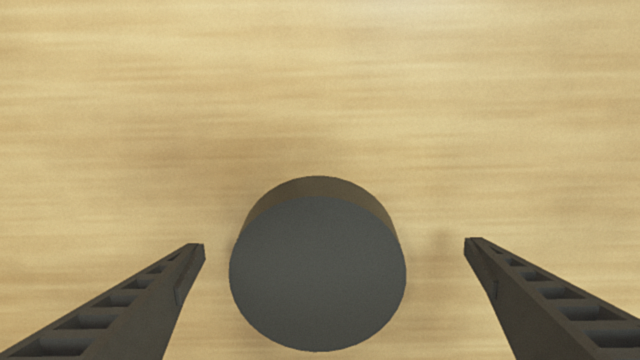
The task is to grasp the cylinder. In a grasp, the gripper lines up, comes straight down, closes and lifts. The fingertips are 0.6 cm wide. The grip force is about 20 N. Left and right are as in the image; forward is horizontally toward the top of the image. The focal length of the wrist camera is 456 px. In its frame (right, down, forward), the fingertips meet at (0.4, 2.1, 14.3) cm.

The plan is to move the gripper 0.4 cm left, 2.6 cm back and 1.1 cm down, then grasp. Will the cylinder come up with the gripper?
Yes.
